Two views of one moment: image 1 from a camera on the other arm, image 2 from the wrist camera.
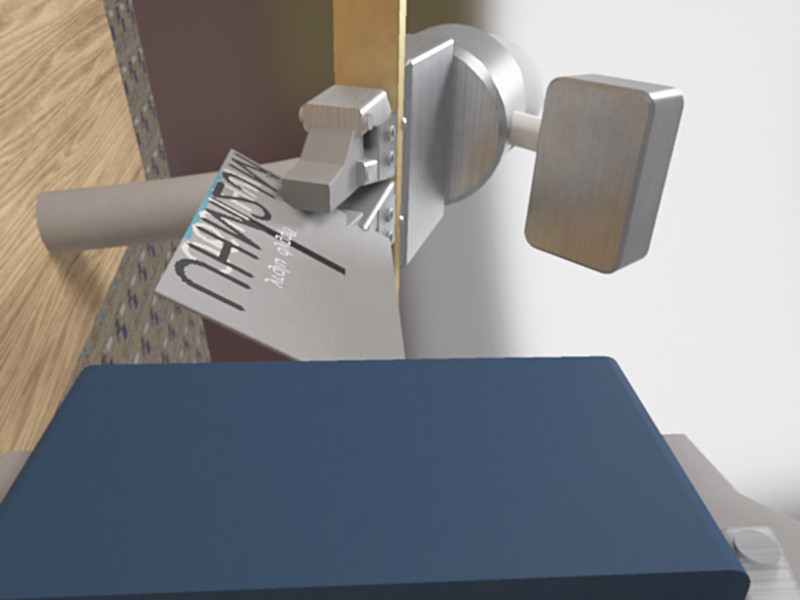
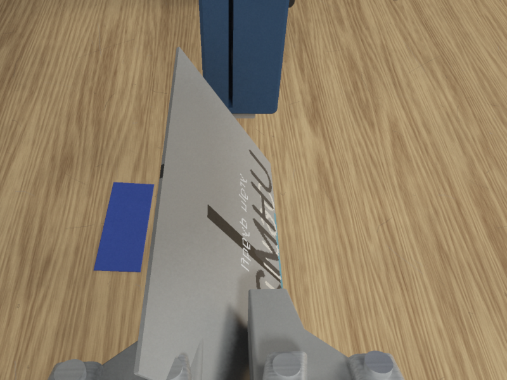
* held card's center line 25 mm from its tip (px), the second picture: (230, 170)
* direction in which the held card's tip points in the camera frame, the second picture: [-0.05, -0.76, 0.65]
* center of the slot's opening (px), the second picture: (230, 45)
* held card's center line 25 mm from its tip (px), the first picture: (299, 294)
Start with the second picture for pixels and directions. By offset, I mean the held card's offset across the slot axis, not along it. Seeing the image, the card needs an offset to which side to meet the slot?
The right
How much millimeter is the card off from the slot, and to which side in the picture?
0.7 mm to the left
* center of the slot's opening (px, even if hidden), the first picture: (320, 461)
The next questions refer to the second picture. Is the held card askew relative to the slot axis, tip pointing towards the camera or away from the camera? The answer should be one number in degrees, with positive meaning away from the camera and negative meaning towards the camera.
0.0
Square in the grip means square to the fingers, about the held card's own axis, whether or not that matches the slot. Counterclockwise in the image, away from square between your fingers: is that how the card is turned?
Yes
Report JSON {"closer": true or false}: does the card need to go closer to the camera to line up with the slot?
{"closer": true}
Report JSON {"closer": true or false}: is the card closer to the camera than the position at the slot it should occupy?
{"closer": false}
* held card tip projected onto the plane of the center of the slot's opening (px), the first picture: (275, 465)
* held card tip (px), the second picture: (229, 113)
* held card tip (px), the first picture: (290, 357)
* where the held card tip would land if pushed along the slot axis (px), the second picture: (229, 61)
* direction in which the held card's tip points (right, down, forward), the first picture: [0.06, 0.48, -0.87]
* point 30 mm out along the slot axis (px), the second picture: (231, 98)
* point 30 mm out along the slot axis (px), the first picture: (326, 350)
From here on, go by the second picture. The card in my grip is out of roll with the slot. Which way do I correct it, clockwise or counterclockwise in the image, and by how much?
Clockwise, by 31.8°.
